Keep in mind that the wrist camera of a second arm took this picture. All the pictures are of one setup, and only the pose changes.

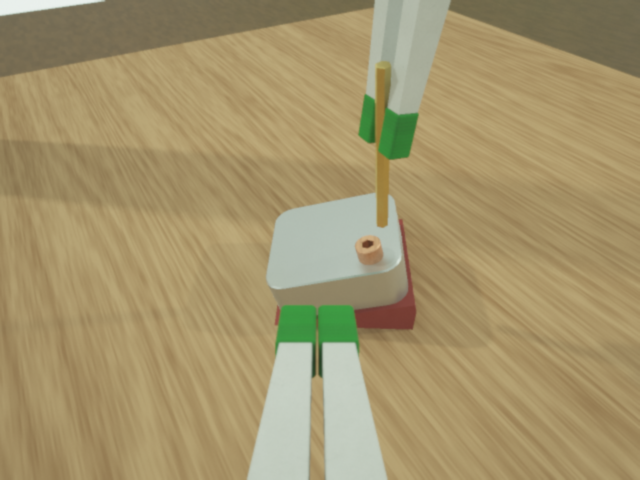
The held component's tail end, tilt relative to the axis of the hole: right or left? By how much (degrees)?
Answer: 10 degrees right
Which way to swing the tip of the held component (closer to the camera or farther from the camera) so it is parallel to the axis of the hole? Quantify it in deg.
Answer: 6 degrees closer
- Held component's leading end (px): (381, 224)

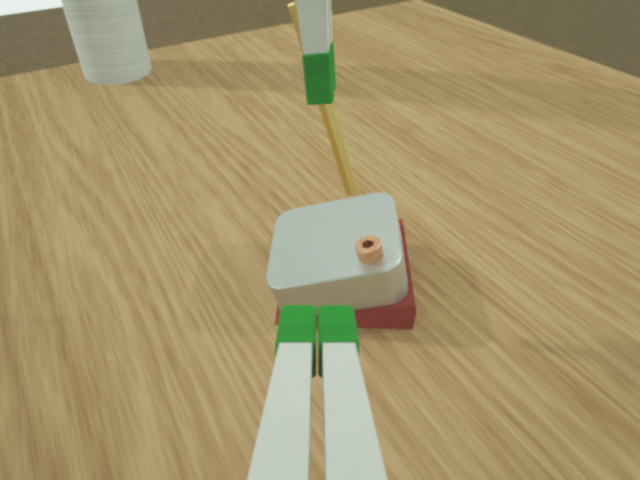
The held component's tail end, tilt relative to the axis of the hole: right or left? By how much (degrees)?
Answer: 1 degree left
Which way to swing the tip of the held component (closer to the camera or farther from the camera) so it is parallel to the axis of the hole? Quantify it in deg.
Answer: 8 degrees farther
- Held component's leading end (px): (352, 192)

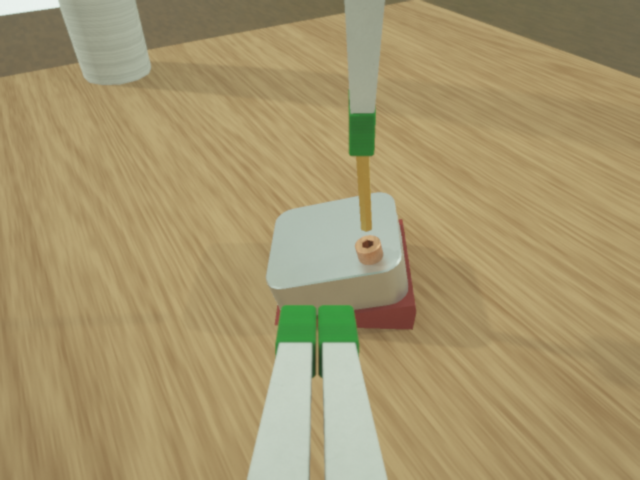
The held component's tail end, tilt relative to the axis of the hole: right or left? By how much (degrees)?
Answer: 9 degrees right
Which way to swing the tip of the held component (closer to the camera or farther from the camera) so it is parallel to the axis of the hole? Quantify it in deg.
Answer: 2 degrees farther
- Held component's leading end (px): (366, 228)

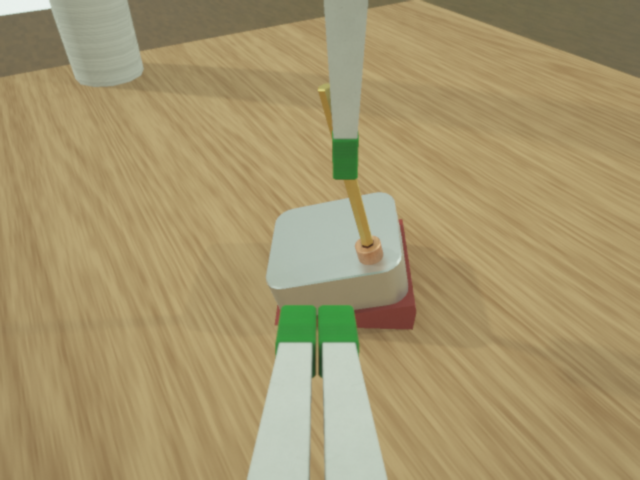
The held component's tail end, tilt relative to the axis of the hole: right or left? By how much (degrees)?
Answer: 0 degrees
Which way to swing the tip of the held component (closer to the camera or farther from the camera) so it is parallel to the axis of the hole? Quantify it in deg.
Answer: 0 degrees
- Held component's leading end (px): (367, 242)
